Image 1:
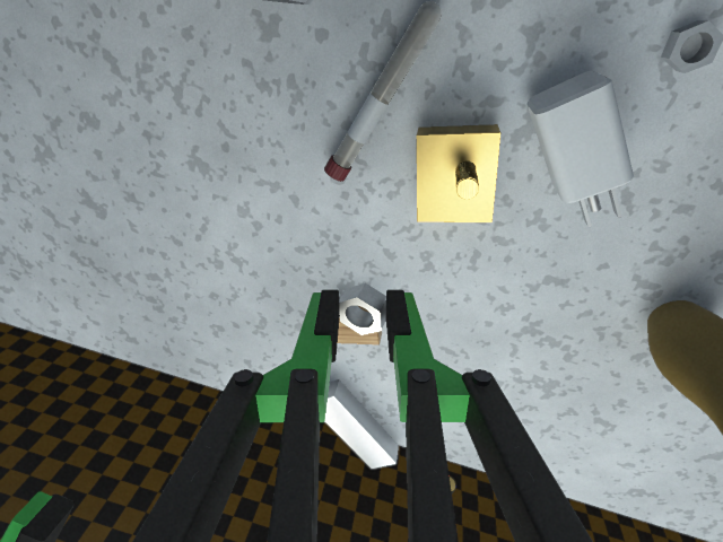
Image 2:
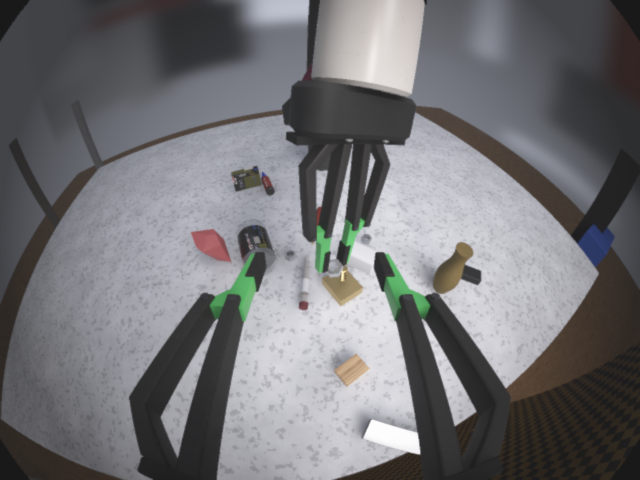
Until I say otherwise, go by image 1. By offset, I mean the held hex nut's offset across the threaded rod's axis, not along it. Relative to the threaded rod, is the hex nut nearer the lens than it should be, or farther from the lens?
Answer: Farther

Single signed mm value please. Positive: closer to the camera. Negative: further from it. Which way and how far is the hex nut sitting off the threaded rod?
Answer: -27.8

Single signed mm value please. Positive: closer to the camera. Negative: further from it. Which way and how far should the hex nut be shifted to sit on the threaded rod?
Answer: 27.8

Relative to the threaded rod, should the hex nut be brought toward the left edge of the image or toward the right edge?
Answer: It should be brought toward the right edge.

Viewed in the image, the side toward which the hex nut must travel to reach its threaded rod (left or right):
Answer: Right

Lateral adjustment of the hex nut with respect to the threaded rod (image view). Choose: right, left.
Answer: Right

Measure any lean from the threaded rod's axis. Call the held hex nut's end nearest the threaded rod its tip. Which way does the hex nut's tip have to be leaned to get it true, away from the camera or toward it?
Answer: Away

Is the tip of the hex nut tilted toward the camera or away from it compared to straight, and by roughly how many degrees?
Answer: Toward the camera, 6°

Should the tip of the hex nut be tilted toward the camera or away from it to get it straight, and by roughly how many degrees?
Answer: Away from the camera, 6°

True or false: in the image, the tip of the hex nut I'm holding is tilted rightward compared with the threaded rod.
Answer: True
